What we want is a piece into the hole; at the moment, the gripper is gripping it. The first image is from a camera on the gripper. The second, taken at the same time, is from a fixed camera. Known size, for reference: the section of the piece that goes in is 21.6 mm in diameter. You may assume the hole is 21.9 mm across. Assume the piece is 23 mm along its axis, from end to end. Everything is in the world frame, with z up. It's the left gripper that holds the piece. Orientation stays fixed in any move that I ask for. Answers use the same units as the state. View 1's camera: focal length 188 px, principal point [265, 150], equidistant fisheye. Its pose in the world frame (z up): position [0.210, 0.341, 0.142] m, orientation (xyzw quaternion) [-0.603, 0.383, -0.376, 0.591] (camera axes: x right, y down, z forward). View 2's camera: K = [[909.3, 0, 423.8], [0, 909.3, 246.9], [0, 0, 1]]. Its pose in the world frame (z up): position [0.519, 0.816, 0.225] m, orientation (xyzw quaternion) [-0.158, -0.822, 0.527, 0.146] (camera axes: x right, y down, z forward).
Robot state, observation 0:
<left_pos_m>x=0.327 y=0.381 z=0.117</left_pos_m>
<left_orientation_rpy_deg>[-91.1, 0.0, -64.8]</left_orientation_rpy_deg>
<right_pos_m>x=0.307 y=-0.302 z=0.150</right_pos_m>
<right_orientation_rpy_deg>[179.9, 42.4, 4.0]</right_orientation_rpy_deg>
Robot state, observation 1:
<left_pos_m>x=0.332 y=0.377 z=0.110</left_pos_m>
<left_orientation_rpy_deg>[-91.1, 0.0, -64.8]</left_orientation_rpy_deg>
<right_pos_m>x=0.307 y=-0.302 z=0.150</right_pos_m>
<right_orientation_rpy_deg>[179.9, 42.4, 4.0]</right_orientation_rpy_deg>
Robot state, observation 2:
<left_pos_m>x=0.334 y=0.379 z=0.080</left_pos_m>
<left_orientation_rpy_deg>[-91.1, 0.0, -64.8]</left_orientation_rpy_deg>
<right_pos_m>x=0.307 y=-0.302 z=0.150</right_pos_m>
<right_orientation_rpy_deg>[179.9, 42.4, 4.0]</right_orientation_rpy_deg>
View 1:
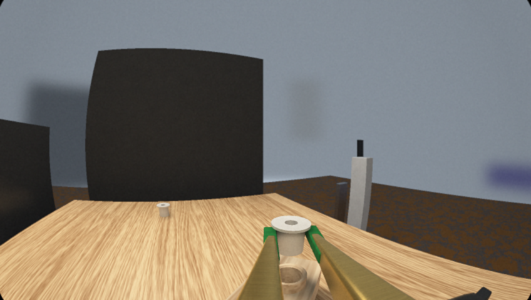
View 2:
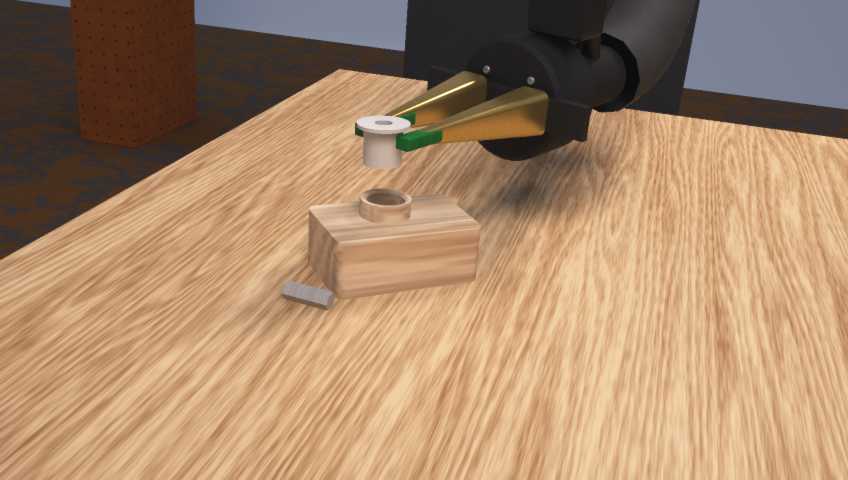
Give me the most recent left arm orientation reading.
[-91.1, 0.0, -64.8]
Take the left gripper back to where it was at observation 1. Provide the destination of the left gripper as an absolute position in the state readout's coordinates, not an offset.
x=0.332 y=0.377 z=0.110
